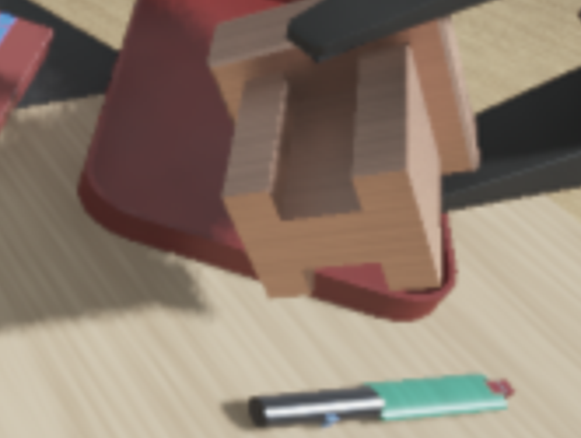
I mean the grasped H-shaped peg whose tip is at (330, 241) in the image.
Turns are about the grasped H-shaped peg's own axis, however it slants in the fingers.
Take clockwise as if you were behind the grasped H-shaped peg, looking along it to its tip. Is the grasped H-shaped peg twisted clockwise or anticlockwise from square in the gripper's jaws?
Clockwise

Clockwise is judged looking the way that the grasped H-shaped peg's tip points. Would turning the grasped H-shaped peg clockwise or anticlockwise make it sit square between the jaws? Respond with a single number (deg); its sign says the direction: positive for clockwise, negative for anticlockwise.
-14.9

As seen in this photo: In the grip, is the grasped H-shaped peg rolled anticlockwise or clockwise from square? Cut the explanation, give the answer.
Anticlockwise

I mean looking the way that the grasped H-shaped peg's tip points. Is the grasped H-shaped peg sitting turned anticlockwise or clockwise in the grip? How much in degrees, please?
14.9° clockwise
